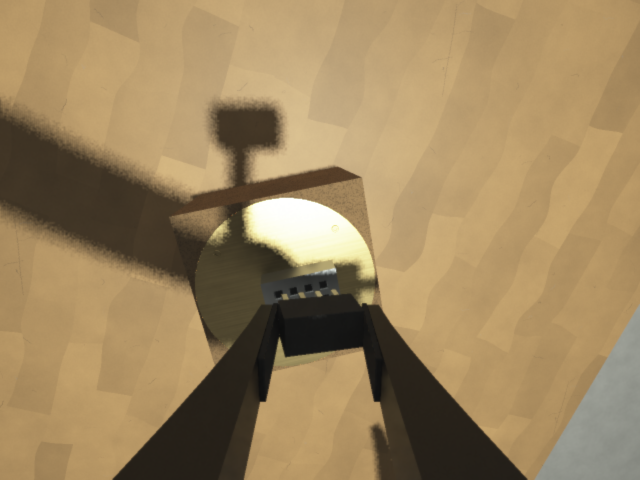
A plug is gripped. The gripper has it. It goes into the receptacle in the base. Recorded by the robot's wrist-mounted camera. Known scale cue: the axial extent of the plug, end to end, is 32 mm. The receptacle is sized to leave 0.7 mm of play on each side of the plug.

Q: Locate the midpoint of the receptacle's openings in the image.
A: (302, 296)

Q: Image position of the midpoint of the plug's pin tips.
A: (309, 301)

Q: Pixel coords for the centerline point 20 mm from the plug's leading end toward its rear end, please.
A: (318, 320)

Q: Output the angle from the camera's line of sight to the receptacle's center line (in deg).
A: 23.9

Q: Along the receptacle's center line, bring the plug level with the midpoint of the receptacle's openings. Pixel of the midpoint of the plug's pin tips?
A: (306, 288)

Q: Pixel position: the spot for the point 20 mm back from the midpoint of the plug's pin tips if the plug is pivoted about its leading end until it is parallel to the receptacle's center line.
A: (312, 321)

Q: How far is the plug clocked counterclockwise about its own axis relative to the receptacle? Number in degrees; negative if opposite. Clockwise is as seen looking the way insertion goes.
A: -10.7

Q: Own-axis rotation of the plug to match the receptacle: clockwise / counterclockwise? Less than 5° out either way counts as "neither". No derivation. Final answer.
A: Counterclockwise

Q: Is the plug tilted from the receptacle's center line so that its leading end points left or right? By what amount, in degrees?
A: 7.1° left

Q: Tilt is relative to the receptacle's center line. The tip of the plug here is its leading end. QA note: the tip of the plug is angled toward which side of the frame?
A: Left

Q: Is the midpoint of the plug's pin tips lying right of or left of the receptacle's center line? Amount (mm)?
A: 2.7 mm right

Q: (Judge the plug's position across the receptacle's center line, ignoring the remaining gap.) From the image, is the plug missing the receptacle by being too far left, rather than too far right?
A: No

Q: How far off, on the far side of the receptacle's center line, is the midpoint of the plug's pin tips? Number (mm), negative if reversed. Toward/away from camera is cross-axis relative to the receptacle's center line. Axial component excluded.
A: -4.2
